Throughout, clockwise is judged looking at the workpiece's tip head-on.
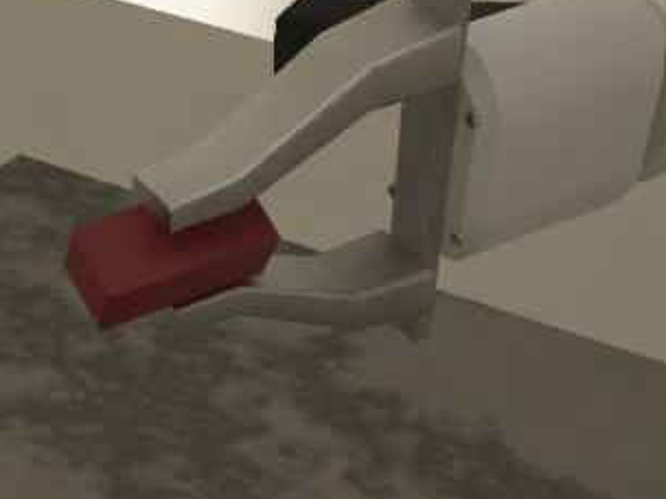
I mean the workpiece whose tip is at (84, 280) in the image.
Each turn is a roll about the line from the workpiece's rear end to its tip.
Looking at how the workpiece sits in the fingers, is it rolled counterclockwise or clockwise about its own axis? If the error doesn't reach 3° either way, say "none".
clockwise
